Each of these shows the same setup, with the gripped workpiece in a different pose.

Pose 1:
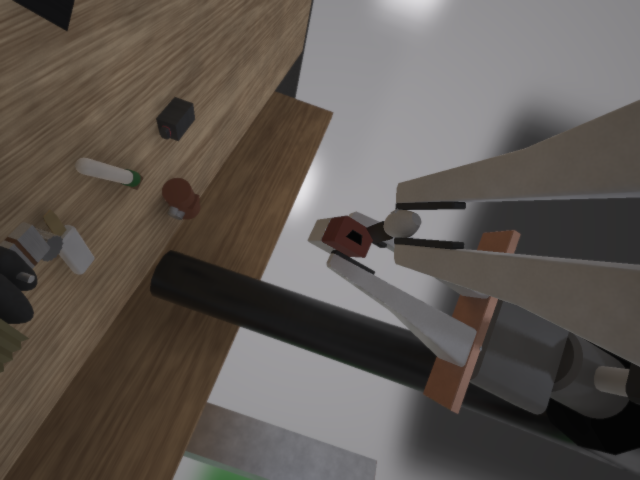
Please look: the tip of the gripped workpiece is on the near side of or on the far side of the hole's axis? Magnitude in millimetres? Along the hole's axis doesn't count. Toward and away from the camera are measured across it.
Near side, 2.4 mm
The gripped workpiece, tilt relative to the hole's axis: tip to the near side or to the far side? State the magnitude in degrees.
Far side, 10.1°
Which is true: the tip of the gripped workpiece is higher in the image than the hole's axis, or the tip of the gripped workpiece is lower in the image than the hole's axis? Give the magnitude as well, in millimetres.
Higher, 1.0 mm
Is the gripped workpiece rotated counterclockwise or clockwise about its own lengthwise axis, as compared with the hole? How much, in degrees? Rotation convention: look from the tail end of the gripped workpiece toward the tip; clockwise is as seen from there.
Clockwise, 34.5°
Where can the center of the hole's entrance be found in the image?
(355, 236)
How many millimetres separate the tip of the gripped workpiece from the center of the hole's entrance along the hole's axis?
18.8 mm

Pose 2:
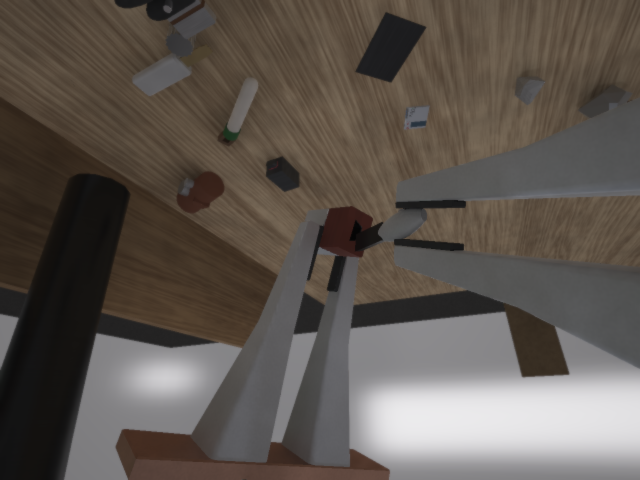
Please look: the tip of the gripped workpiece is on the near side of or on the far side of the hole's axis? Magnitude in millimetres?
Near side, 1.7 mm
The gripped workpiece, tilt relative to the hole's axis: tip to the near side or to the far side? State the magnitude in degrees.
Far side, 3.2°
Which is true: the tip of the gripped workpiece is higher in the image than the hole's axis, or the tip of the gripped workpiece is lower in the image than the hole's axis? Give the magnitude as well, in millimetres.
Lower, 4.9 mm
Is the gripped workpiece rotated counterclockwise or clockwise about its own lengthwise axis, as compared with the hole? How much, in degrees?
Counterclockwise, 3.0°
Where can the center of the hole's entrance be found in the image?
(356, 232)
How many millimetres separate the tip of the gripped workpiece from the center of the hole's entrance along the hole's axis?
3.3 mm

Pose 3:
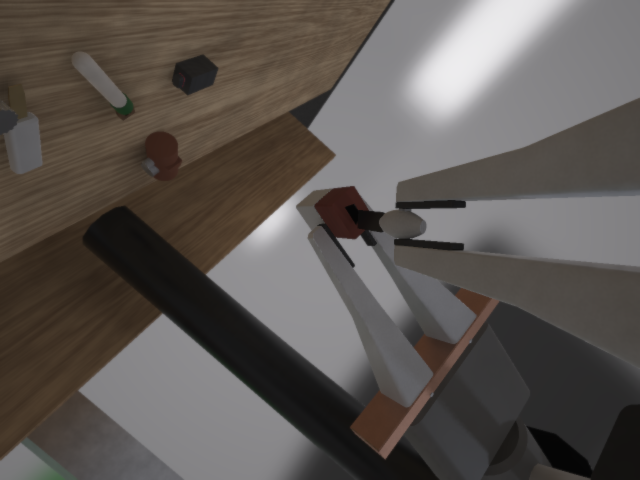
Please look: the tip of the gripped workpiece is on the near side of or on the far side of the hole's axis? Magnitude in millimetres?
Far side, 2.2 mm
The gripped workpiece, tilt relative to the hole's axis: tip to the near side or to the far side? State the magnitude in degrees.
Far side, 3.4°
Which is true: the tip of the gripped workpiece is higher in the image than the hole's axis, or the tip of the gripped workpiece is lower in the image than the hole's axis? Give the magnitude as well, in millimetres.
Lower, 2.6 mm
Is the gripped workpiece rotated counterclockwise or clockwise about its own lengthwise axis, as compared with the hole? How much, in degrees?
Clockwise, 39.8°
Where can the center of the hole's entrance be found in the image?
(354, 212)
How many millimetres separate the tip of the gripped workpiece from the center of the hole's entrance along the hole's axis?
1.8 mm

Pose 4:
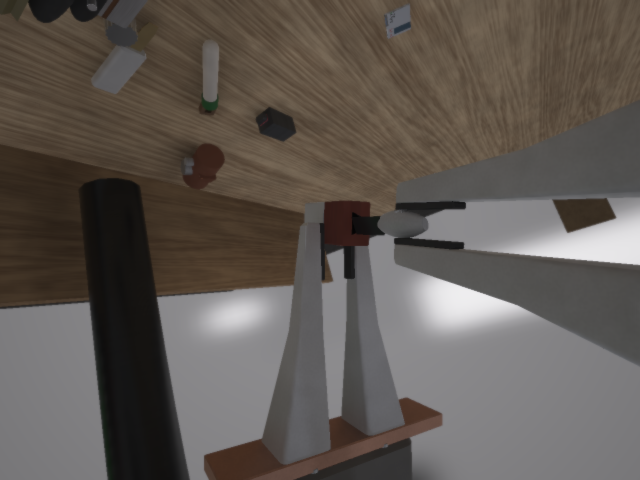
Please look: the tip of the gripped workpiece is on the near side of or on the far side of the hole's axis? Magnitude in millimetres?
0.0 mm
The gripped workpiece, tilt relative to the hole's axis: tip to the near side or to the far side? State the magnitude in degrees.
Near side, 1.1°
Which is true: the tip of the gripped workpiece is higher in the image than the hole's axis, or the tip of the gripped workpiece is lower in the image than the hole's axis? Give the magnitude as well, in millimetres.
Lower, 0.3 mm
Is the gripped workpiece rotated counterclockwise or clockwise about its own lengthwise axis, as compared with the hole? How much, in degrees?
Counterclockwise, 22.0°
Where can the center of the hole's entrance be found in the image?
(356, 223)
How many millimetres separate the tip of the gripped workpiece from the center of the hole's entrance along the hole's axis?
0.2 mm

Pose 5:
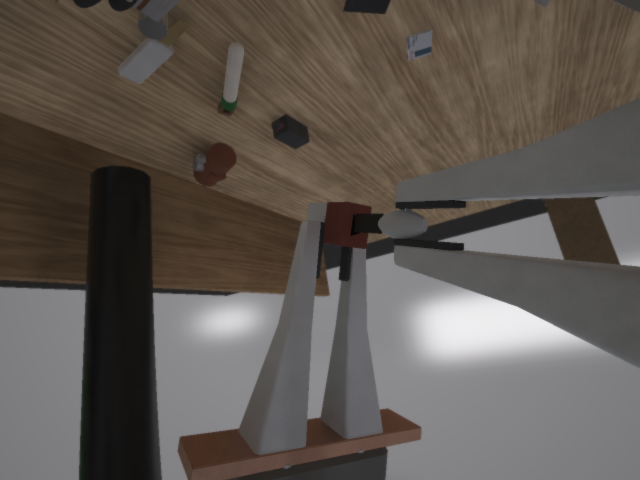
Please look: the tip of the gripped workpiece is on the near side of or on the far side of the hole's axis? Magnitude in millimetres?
Near side, 1.3 mm
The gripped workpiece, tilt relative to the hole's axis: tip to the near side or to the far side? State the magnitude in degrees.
Near side, 0.5°
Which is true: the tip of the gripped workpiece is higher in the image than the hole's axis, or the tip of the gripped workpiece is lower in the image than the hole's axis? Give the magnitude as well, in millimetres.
Higher, 1.1 mm
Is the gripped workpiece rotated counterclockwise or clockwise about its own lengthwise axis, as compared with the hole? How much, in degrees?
Counterclockwise, 3.4°
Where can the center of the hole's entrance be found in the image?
(356, 225)
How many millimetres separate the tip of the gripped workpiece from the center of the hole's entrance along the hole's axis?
2.8 mm

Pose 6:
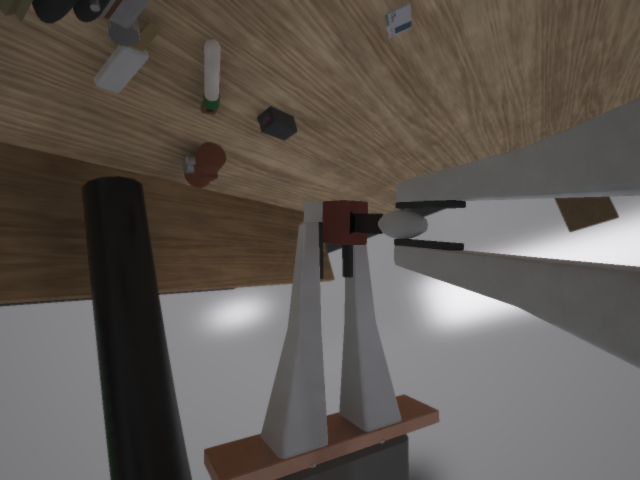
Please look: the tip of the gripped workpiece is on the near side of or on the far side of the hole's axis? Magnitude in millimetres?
0.0 mm
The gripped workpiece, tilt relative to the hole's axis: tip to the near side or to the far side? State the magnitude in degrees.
0.0°
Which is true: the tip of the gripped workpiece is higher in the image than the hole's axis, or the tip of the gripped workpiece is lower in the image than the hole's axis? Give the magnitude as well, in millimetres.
0.0 mm
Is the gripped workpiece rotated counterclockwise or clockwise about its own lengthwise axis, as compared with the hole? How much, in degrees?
0.0°
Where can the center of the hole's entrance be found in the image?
(354, 222)
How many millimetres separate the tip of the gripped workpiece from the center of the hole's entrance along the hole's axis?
2.4 mm

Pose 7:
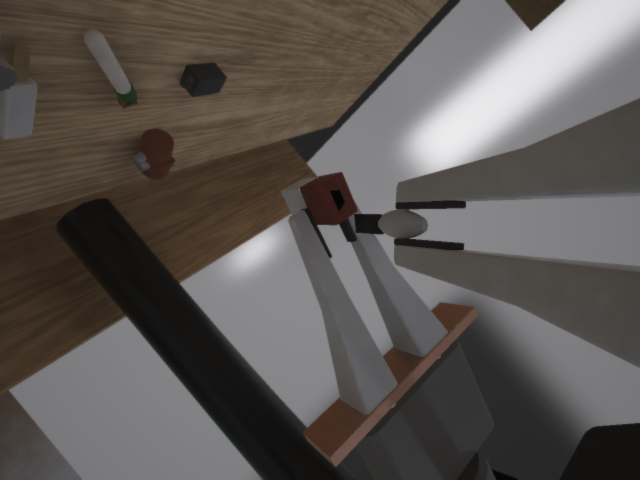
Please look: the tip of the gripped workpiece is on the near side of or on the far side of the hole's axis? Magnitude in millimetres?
Far side, 5.9 mm
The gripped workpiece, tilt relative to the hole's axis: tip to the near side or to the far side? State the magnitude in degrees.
Far side, 2.2°
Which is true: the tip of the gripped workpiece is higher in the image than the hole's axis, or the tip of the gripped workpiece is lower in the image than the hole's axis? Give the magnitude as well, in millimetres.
Lower, 10.0 mm
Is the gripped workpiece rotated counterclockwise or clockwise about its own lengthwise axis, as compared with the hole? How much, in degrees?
Clockwise, 20.4°
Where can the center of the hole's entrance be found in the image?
(338, 198)
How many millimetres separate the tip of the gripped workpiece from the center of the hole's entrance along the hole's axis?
4.6 mm

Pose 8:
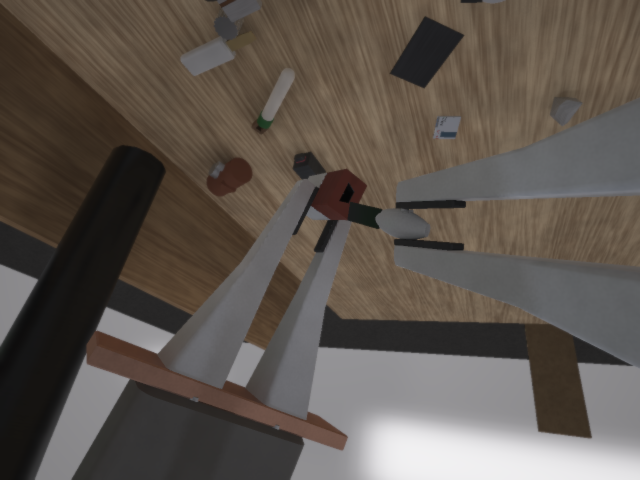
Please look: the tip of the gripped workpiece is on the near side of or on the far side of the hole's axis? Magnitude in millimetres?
Near side, 4.8 mm
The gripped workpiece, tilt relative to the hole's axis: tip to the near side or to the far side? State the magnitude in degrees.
Near side, 8.9°
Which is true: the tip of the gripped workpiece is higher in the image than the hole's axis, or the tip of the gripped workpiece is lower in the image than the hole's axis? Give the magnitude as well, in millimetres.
Lower, 6.8 mm
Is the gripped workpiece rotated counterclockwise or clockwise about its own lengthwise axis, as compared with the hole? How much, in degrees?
Counterclockwise, 29.1°
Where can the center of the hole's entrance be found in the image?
(347, 194)
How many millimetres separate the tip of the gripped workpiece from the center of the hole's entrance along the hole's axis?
8.9 mm
